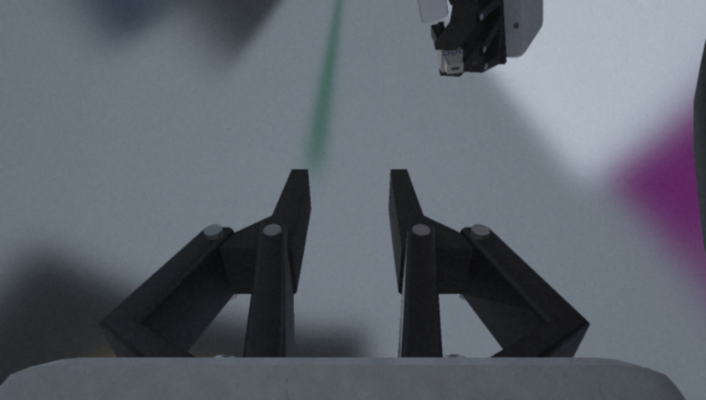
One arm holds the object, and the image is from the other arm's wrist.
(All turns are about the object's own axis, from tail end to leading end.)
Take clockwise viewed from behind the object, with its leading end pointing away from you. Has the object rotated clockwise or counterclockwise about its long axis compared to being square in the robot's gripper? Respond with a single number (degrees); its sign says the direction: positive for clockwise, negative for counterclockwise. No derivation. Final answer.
-10
